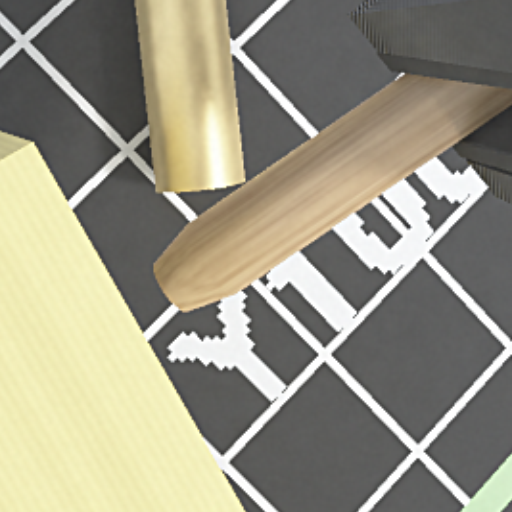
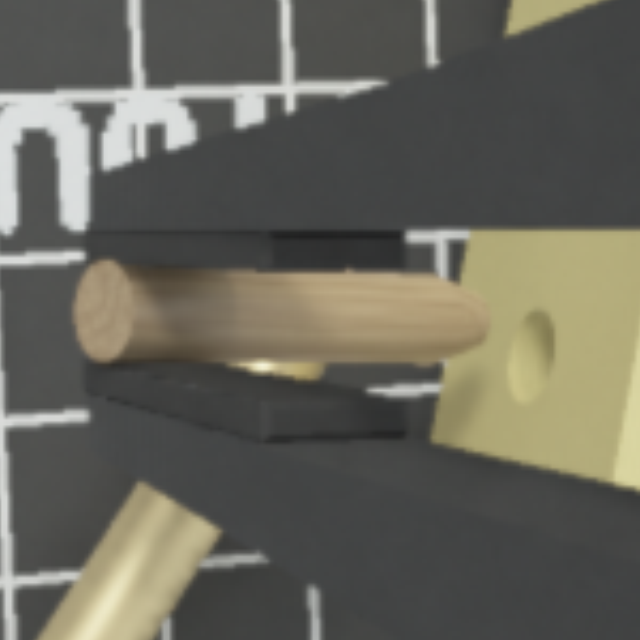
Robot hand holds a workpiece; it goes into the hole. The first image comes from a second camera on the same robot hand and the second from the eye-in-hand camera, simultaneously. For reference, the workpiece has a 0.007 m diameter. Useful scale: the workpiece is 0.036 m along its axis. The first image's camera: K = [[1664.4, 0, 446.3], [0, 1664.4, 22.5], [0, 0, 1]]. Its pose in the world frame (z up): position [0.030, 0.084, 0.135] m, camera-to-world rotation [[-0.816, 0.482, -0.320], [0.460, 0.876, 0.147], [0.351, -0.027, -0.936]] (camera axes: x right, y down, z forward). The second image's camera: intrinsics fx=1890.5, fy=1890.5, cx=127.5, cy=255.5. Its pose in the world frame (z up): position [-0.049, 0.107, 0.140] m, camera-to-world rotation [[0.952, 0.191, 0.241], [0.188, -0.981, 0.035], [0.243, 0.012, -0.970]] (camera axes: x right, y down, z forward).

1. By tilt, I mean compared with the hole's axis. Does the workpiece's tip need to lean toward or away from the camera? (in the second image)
It needs to lean toward the camera.
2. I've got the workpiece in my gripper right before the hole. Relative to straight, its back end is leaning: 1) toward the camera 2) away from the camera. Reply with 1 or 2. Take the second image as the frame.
1
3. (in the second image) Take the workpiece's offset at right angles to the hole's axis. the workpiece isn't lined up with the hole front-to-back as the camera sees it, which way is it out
back, away from the camera
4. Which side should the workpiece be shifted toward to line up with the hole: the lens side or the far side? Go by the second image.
the lens side
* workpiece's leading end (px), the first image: [171, 287]
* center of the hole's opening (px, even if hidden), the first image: [106, 304]
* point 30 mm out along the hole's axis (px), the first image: [413, 117]
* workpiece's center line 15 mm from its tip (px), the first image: [318, 185]
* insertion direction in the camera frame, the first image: [-0.82, 0.48, -0.32]
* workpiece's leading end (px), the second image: [468, 320]
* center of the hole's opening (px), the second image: [531, 356]
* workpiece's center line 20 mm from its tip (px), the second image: [281, 315]
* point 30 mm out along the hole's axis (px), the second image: [180, 286]
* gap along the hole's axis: 5.3 mm
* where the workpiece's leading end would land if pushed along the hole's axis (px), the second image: [526, 332]
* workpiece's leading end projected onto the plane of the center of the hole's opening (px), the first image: [114, 321]
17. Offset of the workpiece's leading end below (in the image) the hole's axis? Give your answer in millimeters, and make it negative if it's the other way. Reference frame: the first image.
1.5
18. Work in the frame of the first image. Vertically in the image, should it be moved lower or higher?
Higher
